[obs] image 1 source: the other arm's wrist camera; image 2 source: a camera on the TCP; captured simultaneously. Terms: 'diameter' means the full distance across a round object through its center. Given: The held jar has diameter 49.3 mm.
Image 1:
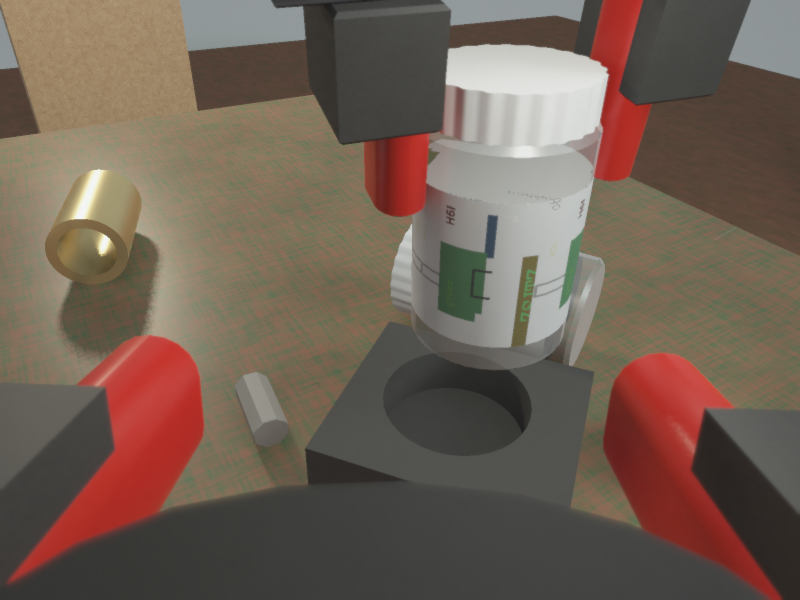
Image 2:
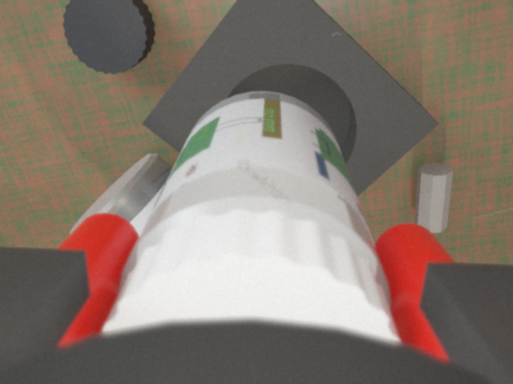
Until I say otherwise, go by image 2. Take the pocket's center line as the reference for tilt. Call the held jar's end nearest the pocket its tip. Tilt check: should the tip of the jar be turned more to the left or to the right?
right
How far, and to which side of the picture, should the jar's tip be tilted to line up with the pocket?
2° to the right
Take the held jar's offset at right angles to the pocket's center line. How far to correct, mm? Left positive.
-8 mm
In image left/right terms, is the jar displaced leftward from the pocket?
Yes
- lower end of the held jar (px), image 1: (486, 324)
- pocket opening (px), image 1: (457, 398)
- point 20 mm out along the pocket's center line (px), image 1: (461, 355)
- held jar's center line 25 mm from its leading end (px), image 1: (492, 259)
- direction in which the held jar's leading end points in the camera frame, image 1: [0.00, 0.81, 0.58]
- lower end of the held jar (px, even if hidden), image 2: (262, 166)
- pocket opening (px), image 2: (286, 134)
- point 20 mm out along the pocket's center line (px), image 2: (286, 154)
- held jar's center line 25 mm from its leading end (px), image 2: (259, 204)
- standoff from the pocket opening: 31 mm
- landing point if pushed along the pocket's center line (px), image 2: (266, 133)
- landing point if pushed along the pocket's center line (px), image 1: (476, 394)
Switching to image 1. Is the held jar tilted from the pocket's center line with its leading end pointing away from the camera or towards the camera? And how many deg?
1 degree away
